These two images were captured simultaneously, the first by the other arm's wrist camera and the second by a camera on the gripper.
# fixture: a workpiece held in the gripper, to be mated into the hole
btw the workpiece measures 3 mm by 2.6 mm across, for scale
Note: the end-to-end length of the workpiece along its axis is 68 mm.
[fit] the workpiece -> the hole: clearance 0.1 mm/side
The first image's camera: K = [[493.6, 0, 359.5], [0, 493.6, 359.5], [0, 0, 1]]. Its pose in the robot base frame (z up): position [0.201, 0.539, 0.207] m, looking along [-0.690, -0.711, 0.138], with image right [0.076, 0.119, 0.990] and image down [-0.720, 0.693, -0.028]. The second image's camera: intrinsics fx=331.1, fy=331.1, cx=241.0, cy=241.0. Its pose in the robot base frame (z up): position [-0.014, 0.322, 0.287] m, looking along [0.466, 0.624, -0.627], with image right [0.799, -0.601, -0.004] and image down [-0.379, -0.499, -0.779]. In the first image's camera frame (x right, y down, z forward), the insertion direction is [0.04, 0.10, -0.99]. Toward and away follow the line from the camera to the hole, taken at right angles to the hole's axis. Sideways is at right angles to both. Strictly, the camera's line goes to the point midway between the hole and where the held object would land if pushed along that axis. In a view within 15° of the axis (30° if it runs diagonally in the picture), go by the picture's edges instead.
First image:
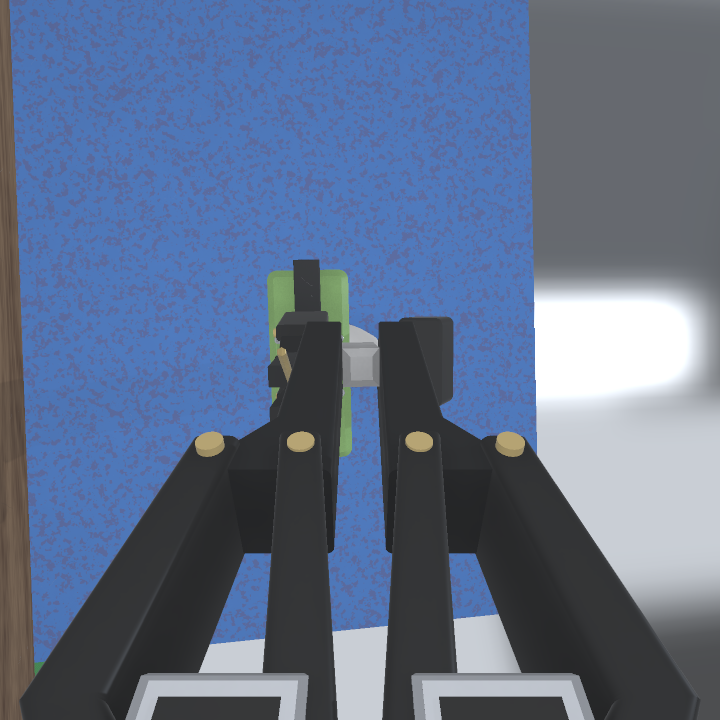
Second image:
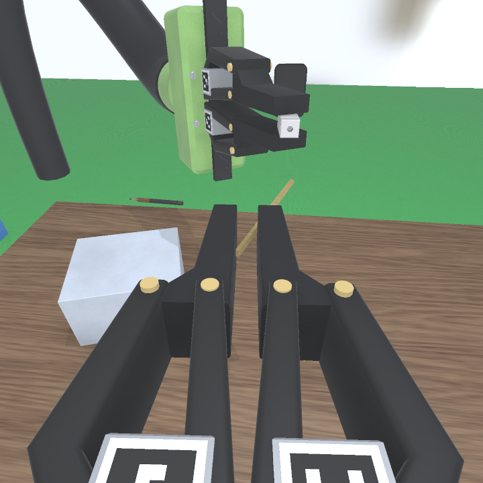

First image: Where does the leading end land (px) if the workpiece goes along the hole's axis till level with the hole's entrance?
(276, 355)

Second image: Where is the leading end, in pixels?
(291, 181)

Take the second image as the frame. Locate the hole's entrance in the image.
(290, 129)

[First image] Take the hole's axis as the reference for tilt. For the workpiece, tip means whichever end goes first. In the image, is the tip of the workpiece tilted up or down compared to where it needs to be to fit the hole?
up

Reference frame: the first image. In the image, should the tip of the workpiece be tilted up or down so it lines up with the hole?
down

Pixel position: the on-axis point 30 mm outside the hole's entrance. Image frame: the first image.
(354, 350)

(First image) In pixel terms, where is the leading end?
(281, 351)

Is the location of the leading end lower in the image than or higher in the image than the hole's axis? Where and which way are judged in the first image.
Higher

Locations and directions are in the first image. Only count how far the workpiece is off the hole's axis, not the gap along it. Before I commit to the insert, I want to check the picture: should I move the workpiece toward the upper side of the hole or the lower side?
Move it toward the lower side in the picture.

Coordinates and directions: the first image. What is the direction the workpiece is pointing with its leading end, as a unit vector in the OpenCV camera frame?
[0.05, -0.29, -0.96]

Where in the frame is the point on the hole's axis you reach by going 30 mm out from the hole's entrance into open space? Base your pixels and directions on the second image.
(297, 147)

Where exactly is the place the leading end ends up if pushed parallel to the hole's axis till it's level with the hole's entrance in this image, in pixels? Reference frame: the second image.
(289, 172)

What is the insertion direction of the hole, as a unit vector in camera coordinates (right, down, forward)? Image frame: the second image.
[0.02, -0.55, 0.84]

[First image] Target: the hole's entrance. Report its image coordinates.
(357, 358)

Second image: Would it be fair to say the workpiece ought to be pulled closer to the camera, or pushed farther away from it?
pulled

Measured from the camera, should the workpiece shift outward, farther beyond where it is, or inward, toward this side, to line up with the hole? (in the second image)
Inward
